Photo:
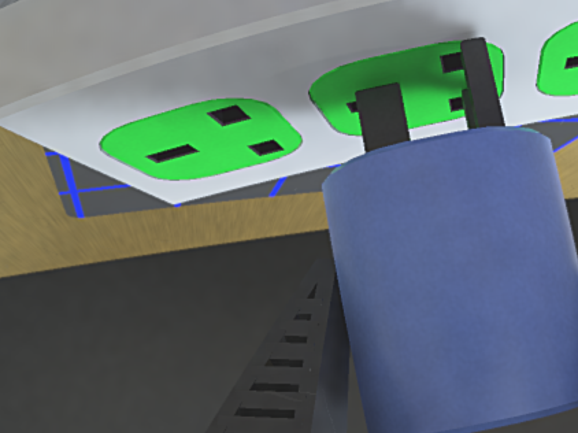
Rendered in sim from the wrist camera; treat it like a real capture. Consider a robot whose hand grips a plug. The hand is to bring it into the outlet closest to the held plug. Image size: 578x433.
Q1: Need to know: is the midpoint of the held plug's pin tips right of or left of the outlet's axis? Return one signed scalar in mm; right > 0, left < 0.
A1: 2
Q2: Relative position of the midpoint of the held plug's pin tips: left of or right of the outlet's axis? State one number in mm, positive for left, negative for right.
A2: -2
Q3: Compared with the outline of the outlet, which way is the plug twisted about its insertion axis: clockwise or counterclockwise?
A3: It's twisted clockwise.
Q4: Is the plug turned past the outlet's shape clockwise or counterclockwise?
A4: clockwise
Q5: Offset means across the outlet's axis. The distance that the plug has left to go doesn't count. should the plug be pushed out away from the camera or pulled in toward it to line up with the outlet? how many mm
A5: pushed out away from the camera, 9 mm
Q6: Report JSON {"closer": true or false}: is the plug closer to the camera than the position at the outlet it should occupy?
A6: {"closer": true}
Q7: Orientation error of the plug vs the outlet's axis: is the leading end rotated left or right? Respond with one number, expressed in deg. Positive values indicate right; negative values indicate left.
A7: 0
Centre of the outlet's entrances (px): [412, 94]
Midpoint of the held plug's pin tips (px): [419, 80]
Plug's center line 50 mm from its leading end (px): [476, 361]
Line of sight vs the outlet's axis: 69°
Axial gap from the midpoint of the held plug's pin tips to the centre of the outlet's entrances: 1 mm
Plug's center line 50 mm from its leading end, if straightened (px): [476, 361]
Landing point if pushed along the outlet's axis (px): [418, 74]
